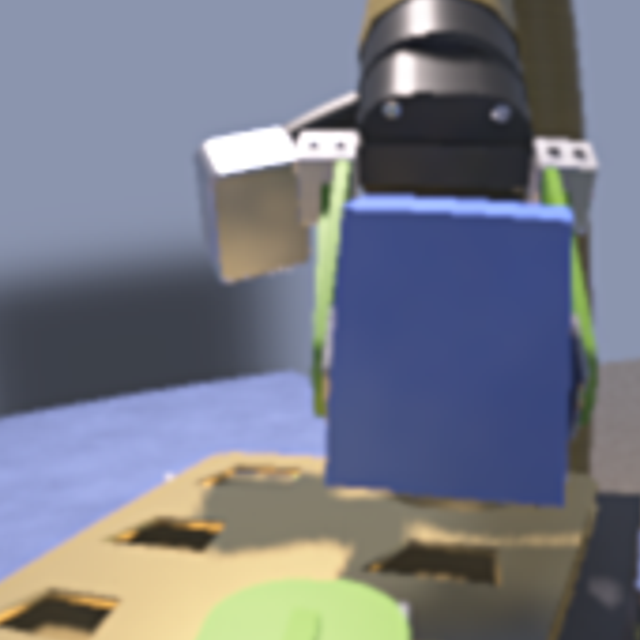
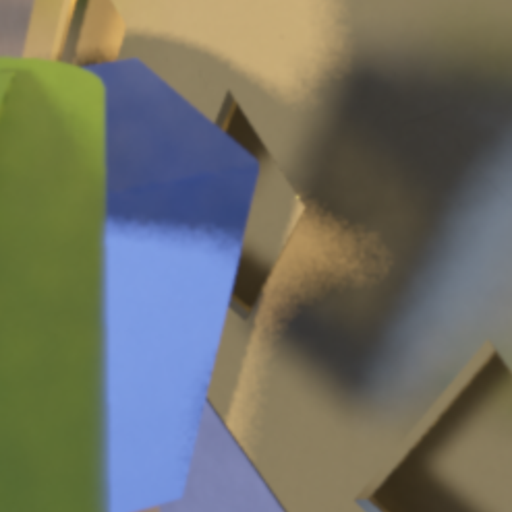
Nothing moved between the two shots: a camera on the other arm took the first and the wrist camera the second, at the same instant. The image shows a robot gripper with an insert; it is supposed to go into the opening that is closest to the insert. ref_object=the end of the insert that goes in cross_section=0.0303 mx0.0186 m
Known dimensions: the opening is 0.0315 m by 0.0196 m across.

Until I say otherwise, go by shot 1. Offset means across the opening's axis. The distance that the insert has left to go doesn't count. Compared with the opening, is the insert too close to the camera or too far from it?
Too far

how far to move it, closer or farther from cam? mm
closer, 8.9 mm

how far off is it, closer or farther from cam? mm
farther, 8.9 mm

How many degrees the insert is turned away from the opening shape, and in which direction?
9° counterclockwise

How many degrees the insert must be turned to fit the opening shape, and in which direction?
9° clockwise

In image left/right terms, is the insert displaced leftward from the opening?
No

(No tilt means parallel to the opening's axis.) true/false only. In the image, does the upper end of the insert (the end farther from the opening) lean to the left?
false

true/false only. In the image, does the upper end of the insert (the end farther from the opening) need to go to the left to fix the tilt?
true

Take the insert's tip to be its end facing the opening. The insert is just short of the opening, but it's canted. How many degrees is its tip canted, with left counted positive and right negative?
+4°

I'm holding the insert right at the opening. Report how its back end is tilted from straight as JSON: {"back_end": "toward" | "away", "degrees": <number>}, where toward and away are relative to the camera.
{"back_end": "toward", "degrees": 6}

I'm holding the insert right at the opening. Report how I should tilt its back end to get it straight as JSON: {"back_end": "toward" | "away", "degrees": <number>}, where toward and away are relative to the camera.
{"back_end": "away", "degrees": 6}
